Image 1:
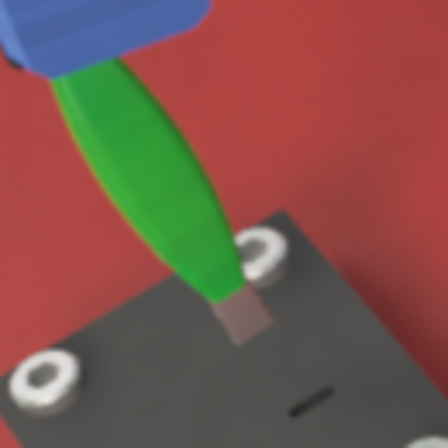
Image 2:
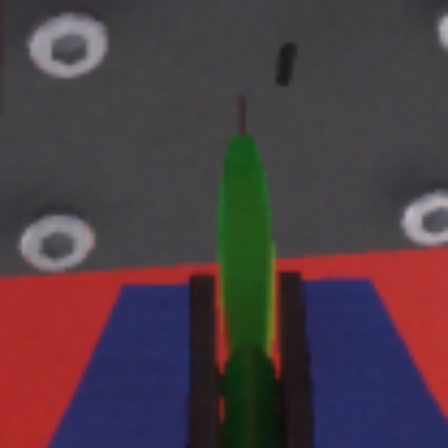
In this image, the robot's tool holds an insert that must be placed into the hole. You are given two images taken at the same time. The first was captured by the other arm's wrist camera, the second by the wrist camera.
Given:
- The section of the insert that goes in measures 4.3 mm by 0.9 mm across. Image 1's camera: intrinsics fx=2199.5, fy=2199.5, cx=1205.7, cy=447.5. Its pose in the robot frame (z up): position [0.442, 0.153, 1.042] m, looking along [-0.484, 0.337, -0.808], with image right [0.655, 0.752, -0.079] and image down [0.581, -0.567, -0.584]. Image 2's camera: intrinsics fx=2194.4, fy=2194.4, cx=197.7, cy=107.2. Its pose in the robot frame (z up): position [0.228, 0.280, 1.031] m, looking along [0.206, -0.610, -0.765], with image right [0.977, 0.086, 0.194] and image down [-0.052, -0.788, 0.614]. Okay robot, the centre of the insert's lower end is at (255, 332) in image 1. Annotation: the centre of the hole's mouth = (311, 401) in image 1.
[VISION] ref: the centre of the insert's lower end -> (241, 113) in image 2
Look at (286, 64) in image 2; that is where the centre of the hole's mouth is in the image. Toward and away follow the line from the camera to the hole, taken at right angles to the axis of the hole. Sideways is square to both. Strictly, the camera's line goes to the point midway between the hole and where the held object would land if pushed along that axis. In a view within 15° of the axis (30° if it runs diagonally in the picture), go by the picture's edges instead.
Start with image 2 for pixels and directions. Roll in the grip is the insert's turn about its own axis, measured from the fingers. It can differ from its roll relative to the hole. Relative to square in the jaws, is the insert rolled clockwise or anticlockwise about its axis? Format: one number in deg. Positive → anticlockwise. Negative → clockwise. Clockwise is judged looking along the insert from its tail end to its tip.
0

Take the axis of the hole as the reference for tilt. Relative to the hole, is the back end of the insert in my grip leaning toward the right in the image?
No

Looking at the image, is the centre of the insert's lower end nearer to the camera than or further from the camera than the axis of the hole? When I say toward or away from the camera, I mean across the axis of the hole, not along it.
nearer

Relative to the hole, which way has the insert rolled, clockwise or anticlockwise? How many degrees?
anticlockwise, 7°

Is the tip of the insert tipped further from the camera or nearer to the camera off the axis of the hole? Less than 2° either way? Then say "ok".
further

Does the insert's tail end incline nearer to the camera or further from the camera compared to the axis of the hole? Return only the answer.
nearer

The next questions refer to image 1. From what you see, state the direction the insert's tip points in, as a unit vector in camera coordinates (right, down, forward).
[0.18, 0.70, 0.69]

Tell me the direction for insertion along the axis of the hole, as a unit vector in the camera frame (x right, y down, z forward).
[0.08, 0.58, 0.81]

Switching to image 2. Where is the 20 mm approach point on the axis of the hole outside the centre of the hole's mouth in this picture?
(339, 206)

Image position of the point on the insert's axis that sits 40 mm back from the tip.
(251, 434)

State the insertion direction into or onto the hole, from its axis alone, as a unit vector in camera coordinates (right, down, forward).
[-0.19, -0.61, 0.77]

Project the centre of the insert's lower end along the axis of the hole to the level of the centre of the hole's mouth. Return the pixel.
(226, 70)

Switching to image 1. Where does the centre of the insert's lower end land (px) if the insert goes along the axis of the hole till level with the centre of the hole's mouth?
(282, 371)
